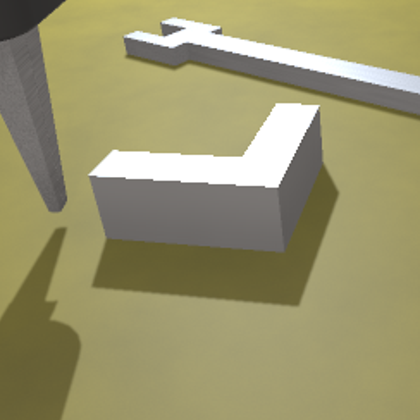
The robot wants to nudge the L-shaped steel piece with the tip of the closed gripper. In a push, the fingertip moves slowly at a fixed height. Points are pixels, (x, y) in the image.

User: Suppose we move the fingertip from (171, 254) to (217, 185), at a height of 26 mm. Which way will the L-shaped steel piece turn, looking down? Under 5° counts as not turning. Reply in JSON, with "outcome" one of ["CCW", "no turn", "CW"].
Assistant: {"outcome": "no turn"}
